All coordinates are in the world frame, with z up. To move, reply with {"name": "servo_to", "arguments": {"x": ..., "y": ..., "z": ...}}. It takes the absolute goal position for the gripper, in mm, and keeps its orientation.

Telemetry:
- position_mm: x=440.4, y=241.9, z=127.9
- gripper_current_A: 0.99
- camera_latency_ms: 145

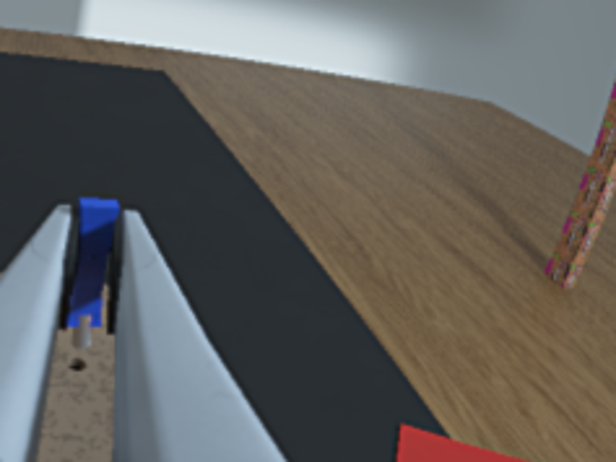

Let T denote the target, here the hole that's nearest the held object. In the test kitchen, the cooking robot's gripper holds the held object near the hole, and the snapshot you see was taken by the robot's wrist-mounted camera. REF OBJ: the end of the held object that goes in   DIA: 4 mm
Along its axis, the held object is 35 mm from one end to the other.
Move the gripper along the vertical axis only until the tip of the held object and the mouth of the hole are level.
{"name": "servo_to", "arguments": {"x": 440.4, "y": 241.9, "z": 120.0}}
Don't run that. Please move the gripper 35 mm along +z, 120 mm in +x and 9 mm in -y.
{"name": "servo_to", "arguments": {"x": 560.4, "y": 232.9, "z": 162.9}}
